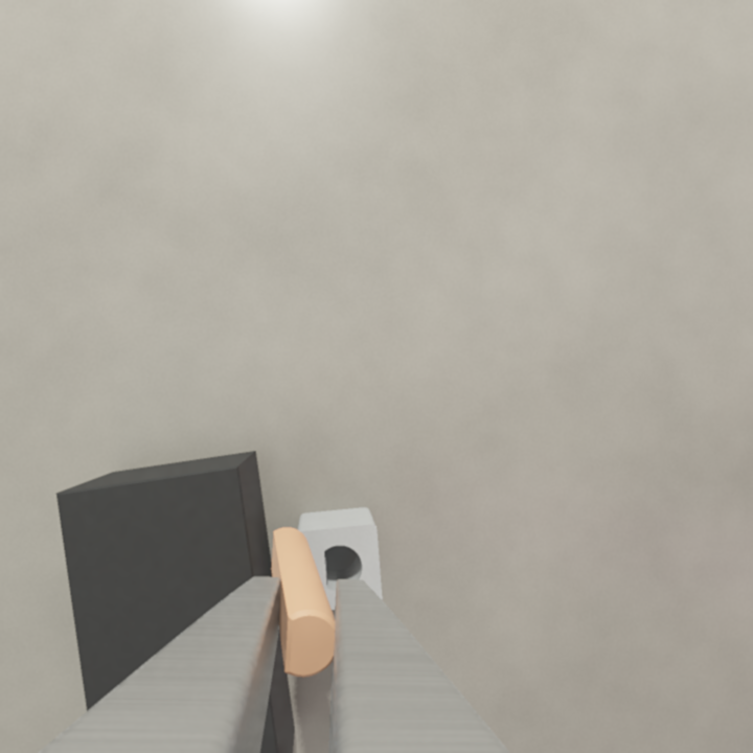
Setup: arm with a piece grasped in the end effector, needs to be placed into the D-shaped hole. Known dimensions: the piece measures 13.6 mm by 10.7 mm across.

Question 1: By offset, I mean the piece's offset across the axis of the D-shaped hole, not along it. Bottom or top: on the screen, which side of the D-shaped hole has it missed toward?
top
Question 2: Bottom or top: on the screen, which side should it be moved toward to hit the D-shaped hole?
bottom
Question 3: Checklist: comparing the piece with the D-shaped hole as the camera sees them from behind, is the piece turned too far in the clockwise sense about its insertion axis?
Yes
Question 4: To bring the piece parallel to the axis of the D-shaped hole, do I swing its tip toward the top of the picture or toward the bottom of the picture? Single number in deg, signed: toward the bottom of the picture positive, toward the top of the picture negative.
3
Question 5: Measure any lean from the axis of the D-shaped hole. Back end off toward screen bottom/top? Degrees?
Toward screen bottom, 3°
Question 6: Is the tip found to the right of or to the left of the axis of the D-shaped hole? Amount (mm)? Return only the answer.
left, 16 mm
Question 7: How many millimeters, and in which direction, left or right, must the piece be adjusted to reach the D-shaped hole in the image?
16 mm, right
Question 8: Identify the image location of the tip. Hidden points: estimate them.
(285, 549)
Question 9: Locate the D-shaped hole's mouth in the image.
(339, 568)
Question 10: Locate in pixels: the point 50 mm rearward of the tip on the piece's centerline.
(301, 619)
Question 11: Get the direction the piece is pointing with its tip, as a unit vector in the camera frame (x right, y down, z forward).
[-0.23, -0.04, 0.97]
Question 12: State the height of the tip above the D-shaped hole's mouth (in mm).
13 mm
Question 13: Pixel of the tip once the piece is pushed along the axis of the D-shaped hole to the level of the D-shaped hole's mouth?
(288, 538)
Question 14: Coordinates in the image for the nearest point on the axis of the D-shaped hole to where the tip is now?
(340, 580)
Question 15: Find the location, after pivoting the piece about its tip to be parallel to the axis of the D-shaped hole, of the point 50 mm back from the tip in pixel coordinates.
(271, 609)
